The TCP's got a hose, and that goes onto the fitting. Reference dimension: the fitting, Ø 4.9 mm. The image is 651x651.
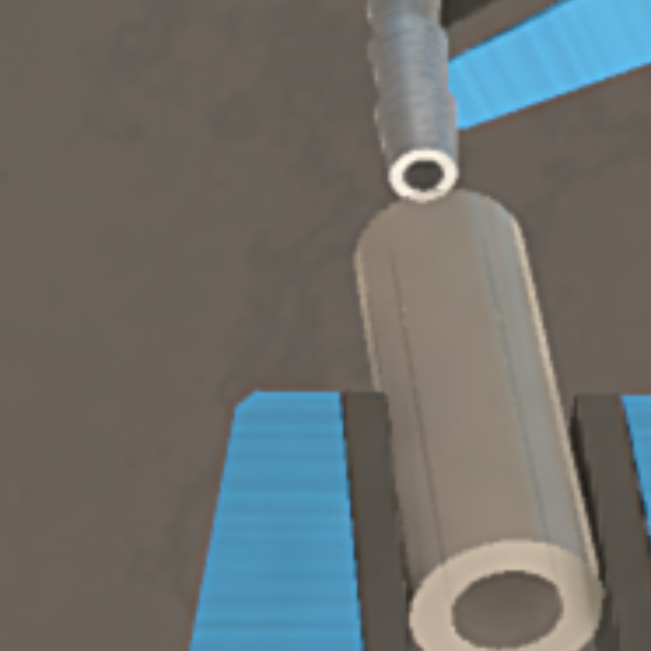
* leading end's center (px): [438, 252]
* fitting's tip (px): [423, 175]
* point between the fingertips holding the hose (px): [475, 421]
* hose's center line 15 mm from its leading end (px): [473, 436]
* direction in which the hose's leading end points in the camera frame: [-0.03, -0.66, 0.75]
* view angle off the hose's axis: 39°
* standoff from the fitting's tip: 11 mm
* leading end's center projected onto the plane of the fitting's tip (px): [423, 127]
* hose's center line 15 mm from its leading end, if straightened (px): [461, 447]
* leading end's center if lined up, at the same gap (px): [438, 300]
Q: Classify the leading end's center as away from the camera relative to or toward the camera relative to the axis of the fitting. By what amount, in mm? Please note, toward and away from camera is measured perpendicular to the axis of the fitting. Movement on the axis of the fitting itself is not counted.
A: 3 mm toward
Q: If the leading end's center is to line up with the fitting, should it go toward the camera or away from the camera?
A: away
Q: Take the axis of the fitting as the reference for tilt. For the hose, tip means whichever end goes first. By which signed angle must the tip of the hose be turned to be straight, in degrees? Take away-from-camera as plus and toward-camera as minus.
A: -2°
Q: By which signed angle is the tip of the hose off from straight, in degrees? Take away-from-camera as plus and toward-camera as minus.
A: +2°
